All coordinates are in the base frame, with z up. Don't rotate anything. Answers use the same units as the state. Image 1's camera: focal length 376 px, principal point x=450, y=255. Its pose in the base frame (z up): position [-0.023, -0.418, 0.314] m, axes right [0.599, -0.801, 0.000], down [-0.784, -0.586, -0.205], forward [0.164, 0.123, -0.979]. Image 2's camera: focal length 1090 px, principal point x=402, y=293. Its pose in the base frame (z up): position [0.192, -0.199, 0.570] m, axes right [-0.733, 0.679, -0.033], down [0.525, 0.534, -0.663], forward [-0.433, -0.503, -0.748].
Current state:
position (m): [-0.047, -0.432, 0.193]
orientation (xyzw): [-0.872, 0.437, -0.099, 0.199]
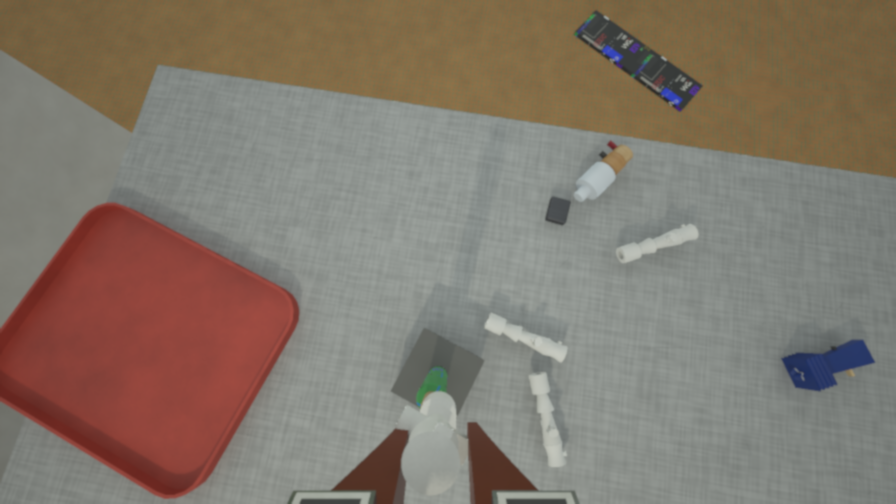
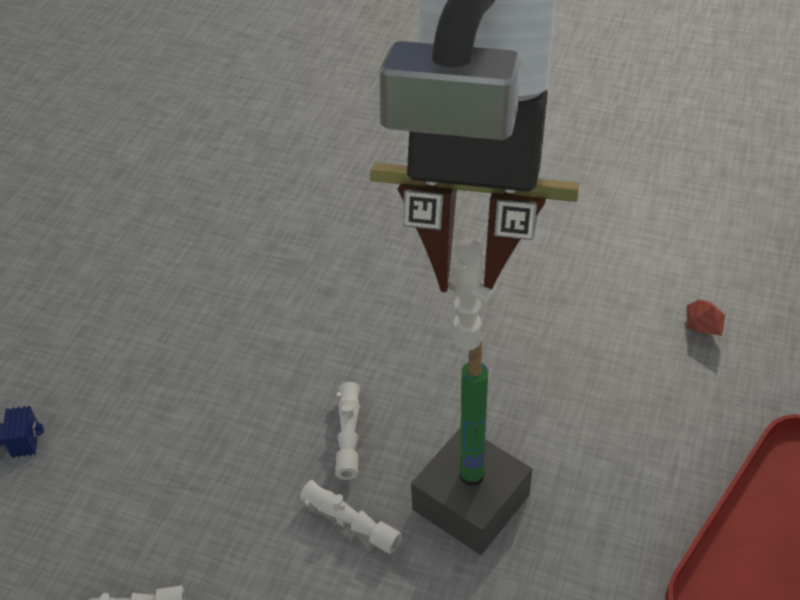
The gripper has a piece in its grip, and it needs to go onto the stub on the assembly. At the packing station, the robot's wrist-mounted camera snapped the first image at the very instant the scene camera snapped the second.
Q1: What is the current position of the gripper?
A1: [-0.047, -0.432, 0.193]
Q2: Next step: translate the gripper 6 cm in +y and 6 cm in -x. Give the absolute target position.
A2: [-0.107, -0.372, 0.193]
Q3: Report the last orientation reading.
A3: [-0.872, 0.437, -0.099, 0.199]
